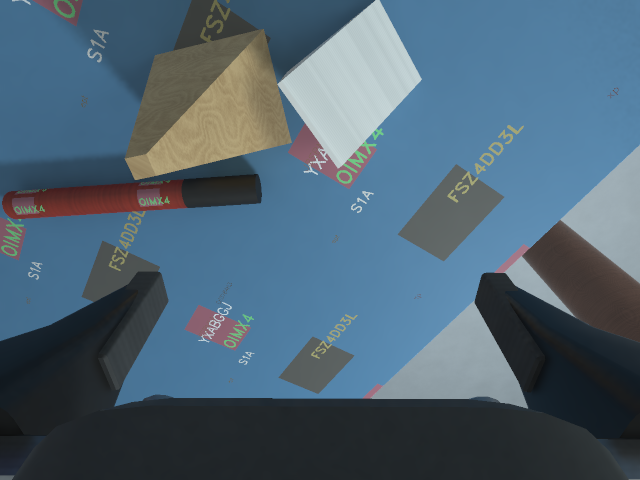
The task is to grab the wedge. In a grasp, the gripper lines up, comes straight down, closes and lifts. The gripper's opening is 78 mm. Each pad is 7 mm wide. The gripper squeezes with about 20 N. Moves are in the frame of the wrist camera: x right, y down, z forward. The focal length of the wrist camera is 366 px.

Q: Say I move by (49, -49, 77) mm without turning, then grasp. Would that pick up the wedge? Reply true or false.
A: false

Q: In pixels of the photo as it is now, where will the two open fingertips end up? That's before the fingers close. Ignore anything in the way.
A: (341, 159) and (510, 159)
